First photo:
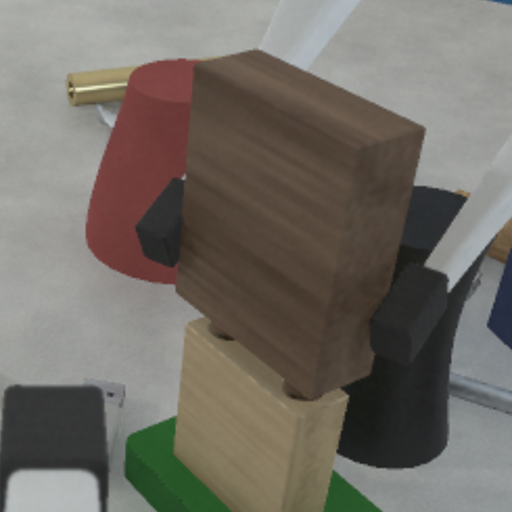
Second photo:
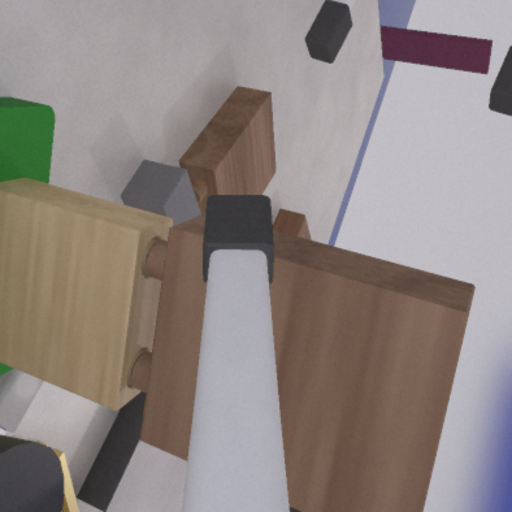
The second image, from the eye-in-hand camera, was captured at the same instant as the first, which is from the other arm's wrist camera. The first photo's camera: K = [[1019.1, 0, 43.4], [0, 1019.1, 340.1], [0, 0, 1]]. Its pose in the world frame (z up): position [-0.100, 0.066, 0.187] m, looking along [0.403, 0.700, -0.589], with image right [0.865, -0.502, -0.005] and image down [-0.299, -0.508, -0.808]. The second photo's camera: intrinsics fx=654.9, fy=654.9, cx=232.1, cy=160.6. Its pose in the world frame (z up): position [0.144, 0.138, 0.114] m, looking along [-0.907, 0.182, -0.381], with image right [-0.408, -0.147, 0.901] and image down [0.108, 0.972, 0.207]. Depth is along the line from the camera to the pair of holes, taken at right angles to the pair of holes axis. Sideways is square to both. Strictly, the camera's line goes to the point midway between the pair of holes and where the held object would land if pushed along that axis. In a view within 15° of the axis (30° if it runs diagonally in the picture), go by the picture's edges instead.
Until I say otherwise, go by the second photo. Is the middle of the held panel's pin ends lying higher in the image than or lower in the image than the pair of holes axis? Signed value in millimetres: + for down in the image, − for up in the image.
0.0
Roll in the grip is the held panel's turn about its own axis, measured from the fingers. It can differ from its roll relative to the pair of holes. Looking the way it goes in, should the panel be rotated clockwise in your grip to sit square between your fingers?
No
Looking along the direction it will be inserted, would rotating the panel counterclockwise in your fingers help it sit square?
Yes
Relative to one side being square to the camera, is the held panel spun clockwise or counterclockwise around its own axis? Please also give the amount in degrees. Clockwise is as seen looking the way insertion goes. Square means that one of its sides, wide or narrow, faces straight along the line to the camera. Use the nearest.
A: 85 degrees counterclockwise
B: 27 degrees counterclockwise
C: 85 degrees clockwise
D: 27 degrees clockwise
B
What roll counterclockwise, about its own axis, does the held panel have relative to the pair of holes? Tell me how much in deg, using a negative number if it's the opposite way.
0
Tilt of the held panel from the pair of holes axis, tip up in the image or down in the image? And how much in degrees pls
0 degrees
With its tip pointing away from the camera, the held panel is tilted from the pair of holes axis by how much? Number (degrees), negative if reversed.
0
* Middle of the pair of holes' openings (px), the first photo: (263, 357)
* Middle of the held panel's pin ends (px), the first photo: (263, 356)
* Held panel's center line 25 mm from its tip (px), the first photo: (277, 259)
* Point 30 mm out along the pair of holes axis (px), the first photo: (281, 239)
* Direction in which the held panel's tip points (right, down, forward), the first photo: [0.01, 0.81, 0.59]
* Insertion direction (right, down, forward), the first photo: [0.00, 0.81, 0.59]
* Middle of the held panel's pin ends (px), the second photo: (146, 313)
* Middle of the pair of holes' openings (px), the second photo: (145, 313)
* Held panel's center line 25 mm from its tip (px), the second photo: (255, 352)
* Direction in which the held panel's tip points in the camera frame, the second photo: [-0.90, -0.21, 0.38]
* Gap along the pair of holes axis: 0.2 mm
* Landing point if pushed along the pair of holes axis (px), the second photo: (145, 313)
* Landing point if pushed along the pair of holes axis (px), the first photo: (263, 357)
